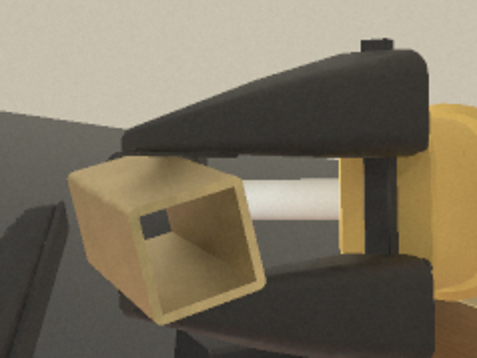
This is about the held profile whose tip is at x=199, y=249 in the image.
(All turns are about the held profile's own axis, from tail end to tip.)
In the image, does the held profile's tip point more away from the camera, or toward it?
Toward

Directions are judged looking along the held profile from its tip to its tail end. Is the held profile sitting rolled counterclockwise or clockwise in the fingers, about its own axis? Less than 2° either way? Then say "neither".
Counterclockwise
